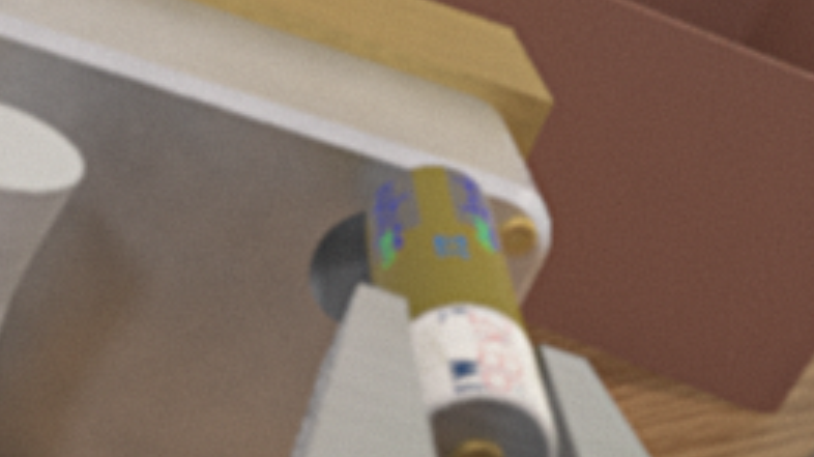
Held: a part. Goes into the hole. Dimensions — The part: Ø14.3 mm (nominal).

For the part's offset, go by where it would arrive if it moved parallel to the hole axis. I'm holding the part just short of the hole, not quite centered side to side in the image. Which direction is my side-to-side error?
Rightward.

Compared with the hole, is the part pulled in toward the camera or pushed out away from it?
Pulled in

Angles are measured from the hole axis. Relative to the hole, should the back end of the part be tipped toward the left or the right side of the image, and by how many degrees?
Toward the right side, 3 degrees

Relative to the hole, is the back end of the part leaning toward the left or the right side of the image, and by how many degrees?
Toward the left side, 3 degrees
